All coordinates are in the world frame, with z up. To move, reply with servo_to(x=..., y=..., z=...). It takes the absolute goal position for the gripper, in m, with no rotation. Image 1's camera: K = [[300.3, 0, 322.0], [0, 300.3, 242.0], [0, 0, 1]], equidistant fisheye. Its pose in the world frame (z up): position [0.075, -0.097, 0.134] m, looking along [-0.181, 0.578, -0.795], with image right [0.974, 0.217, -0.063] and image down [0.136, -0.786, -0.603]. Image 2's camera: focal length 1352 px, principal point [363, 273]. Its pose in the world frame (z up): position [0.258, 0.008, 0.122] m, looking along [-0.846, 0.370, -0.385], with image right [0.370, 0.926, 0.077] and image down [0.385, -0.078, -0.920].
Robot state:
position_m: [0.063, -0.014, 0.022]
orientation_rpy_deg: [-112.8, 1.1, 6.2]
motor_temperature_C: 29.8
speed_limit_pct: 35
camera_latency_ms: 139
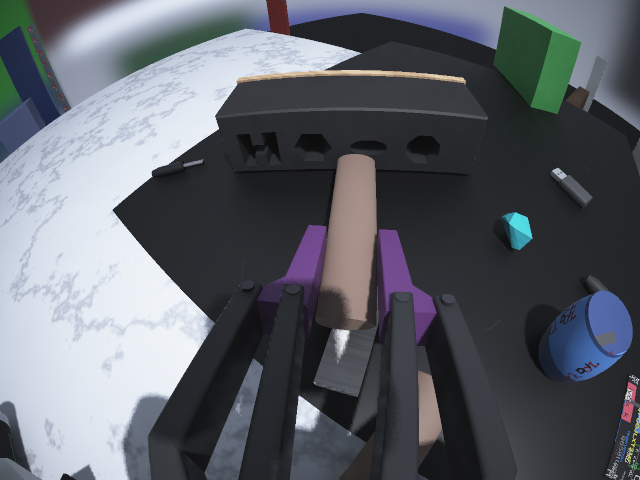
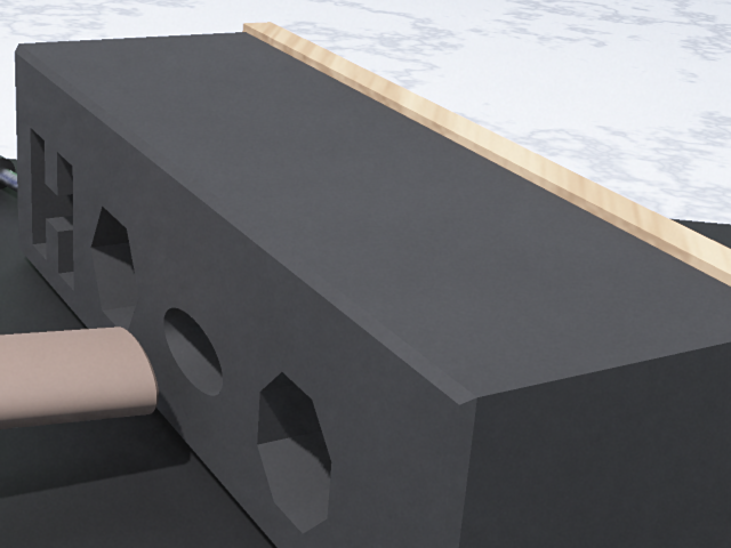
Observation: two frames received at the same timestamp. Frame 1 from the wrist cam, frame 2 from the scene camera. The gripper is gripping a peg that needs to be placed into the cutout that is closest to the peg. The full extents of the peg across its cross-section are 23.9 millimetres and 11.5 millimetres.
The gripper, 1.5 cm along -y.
servo_to(x=0.063, y=-0.029, z=0.022)
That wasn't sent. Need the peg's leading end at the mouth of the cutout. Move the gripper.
servo_to(x=0.070, y=-0.006, z=0.028)
